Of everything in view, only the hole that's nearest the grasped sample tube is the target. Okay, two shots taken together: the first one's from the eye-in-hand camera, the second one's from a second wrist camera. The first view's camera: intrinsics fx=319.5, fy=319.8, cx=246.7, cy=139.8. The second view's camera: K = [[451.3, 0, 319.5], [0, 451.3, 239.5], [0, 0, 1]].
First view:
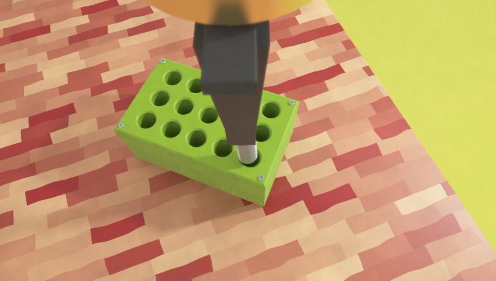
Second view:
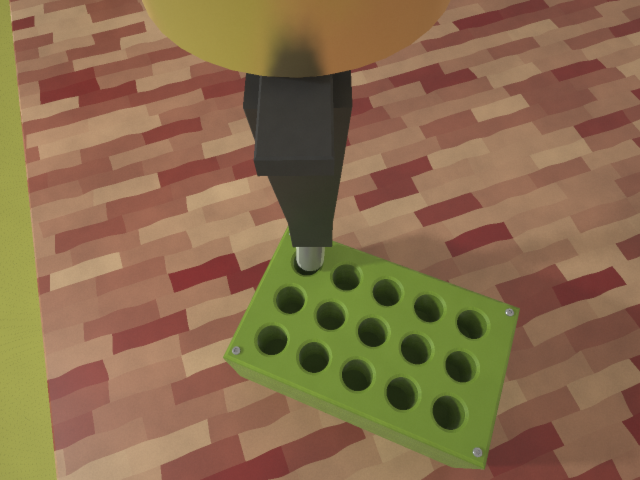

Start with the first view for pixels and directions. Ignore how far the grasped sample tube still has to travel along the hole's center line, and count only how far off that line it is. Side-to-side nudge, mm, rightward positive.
2 mm
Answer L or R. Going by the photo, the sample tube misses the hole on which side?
L
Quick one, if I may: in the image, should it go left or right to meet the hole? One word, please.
right
